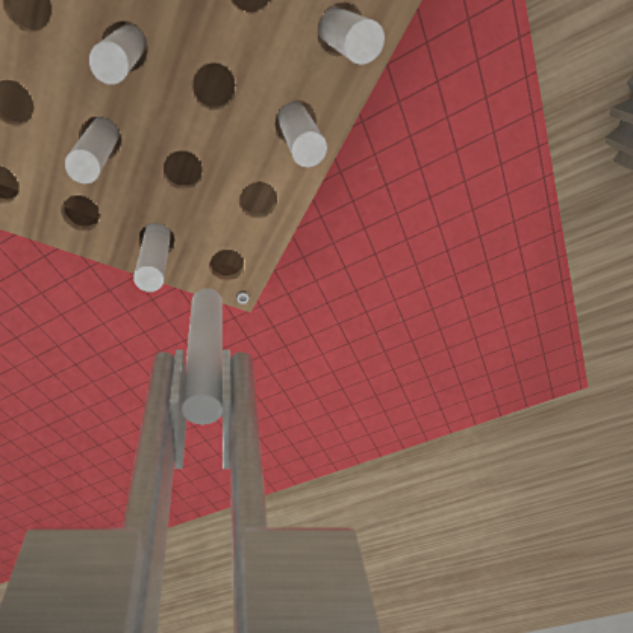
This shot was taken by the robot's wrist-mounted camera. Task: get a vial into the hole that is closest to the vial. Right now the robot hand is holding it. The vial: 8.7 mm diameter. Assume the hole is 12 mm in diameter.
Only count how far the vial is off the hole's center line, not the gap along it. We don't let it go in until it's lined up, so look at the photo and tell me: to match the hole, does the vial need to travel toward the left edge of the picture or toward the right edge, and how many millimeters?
Toward the right edge, 6 mm

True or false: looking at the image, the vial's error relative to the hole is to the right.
False

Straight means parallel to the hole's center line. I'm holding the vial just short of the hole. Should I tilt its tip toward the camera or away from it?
Toward the camera.

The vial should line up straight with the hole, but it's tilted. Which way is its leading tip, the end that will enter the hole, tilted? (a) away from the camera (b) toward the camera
a

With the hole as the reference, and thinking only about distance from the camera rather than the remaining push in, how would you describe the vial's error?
Closer to the camera than the target

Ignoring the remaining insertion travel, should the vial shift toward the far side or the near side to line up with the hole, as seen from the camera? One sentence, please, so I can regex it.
It should shift toward the far side.

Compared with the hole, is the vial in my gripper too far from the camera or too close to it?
It's too close to the camera.
